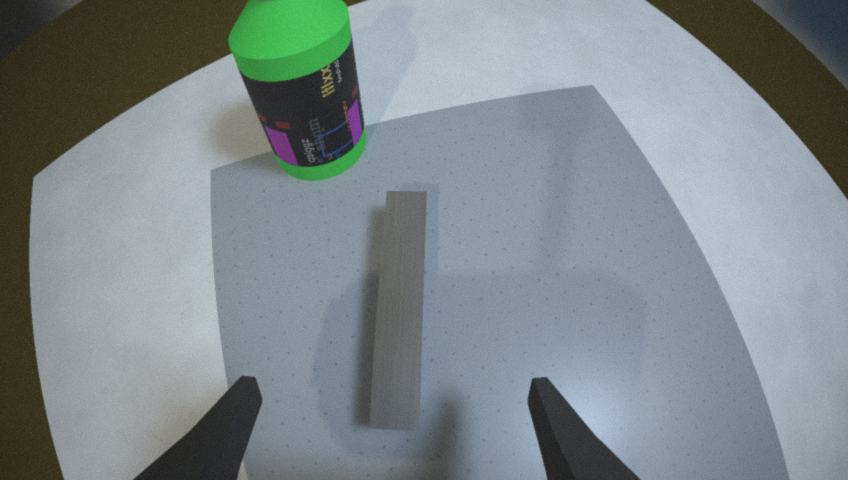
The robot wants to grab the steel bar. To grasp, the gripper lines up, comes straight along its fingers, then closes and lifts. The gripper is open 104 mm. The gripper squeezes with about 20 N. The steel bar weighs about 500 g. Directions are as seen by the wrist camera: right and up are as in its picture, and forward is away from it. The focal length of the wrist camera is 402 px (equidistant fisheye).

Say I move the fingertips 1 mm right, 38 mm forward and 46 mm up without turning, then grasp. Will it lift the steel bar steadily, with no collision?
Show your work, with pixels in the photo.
Open fingertips: [287, 263] and [515, 262]
Their height above the table: 44 mm
Way in: clear.
Between the pads: nothing. They close 21 mm to the side of it.
Answer: No

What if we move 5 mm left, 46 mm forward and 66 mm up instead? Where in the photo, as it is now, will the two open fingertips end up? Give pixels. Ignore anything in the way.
[280, 221] and [497, 219]

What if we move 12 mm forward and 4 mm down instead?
[270, 387] and [521, 388]

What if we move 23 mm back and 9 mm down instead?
[238, 433] and [543, 436]

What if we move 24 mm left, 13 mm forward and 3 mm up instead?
[219, 365] and [462, 373]

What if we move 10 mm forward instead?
[268, 379] and [523, 380]

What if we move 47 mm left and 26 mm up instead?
[157, 316] and [404, 326]
